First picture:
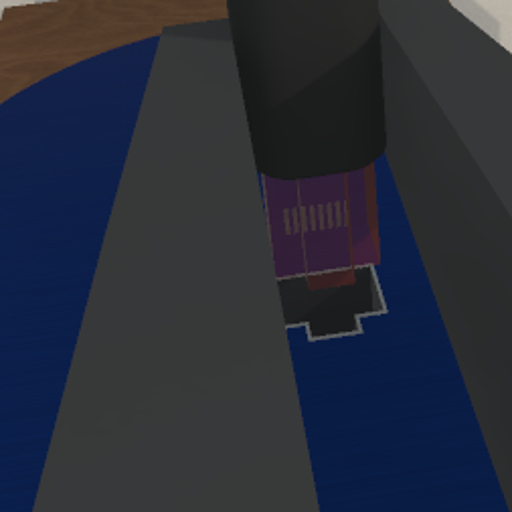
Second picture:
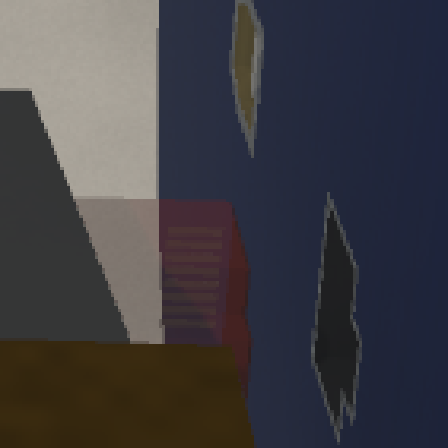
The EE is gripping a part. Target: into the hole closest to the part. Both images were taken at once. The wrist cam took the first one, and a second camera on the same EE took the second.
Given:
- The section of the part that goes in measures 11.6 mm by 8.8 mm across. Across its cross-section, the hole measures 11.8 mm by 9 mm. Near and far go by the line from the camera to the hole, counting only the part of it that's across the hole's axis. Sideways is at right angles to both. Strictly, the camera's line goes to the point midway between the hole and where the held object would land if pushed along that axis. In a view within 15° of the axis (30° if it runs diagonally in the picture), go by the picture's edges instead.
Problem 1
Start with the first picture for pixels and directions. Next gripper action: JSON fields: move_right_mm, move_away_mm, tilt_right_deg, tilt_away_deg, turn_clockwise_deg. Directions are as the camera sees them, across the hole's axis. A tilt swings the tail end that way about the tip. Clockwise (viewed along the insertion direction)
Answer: {"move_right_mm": -0.1, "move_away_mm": 0.0, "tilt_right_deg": 0, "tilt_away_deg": -1, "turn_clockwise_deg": 0}
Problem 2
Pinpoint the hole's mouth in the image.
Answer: (326, 295)
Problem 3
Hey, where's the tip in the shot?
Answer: (323, 253)
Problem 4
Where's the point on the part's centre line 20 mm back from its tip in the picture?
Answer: (309, 100)
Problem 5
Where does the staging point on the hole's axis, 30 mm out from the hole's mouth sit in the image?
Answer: (306, 71)
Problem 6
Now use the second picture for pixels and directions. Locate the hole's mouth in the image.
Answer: (333, 316)
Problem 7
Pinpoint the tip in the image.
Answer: (235, 313)
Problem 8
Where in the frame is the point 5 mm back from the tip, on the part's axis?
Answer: (155, 310)
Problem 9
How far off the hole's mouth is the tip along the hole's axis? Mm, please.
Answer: 6.2 mm
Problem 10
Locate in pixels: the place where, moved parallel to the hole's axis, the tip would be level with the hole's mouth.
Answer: (334, 314)
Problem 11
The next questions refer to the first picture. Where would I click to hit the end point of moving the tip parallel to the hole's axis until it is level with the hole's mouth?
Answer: (326, 295)
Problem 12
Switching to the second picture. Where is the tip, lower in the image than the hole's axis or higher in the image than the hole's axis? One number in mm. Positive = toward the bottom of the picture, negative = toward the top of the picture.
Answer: -0.1
